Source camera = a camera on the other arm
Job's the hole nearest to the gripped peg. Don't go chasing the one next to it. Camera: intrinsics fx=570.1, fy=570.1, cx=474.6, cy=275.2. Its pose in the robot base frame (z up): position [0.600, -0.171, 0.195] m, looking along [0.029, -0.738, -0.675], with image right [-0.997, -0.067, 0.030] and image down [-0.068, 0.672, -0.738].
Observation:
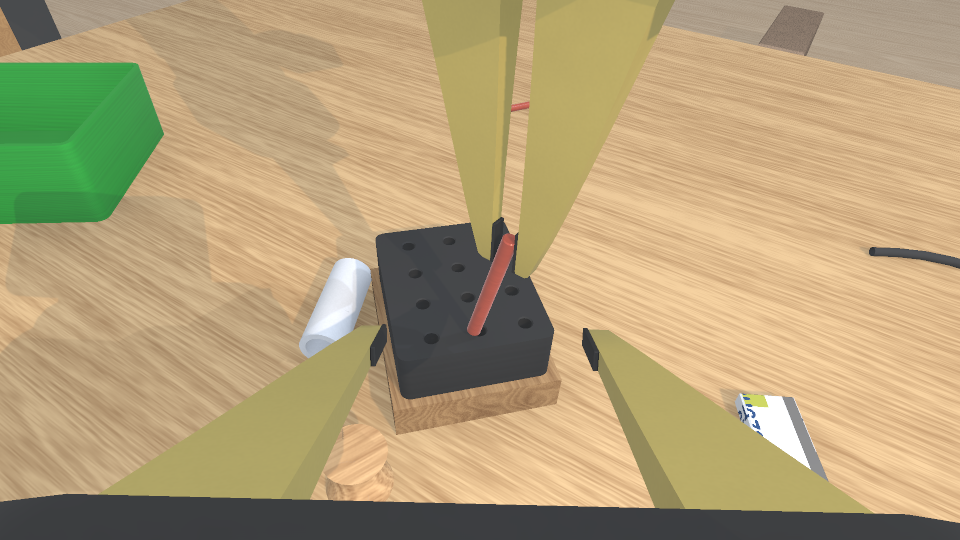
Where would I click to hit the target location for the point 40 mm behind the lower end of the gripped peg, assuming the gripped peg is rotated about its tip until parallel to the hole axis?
(477, 244)
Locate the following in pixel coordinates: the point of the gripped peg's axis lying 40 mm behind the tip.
(502, 259)
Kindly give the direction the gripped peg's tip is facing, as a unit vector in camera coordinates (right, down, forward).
[-0.22, 0.62, 0.75]
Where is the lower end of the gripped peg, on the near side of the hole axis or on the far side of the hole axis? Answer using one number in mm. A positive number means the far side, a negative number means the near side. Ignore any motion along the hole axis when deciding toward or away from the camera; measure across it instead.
-3
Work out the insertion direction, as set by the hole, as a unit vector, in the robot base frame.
[0.00, 0.00, -1.00]
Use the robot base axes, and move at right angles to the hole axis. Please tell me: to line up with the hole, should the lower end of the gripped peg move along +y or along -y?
-y
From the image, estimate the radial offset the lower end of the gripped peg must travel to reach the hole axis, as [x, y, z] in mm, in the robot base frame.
[-1.9, -2.8, 0.0]
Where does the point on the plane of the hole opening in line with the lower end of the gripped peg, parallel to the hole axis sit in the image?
(473, 335)
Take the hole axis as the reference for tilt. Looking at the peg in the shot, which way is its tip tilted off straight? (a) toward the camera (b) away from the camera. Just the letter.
b
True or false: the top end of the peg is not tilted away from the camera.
True
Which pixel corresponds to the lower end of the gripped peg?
(473, 330)
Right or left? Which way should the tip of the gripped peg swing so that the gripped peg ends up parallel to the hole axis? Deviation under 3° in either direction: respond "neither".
Right
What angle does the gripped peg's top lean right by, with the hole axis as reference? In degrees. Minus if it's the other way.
12
